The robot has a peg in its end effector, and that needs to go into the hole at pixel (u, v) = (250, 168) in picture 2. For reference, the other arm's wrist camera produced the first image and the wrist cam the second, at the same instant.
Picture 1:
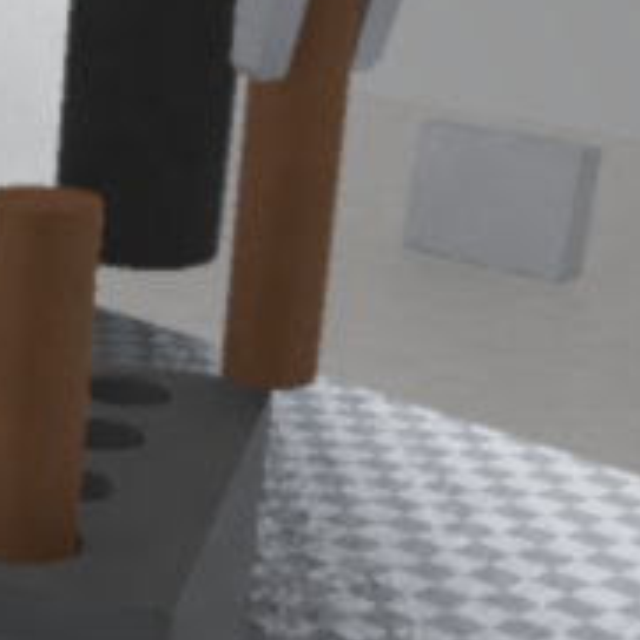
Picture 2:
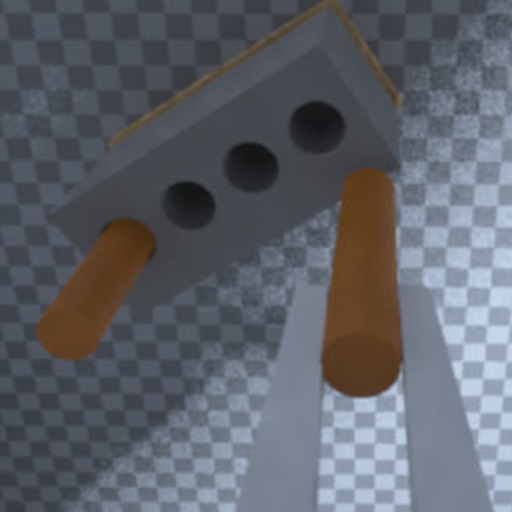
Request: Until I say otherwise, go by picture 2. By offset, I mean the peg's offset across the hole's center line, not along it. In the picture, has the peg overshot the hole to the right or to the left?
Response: It has overshot to the right.
